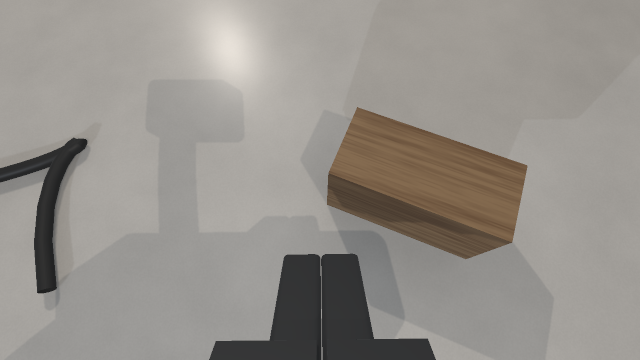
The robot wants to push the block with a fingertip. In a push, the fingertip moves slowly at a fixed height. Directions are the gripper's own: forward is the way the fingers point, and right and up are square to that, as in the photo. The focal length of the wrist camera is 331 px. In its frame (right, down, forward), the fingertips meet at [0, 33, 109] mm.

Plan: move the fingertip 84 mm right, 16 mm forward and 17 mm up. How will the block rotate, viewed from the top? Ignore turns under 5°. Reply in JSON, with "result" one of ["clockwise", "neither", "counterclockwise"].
{"result": "counterclockwise"}

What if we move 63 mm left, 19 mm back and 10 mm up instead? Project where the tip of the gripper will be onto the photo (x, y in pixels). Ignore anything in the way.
[82, 298]
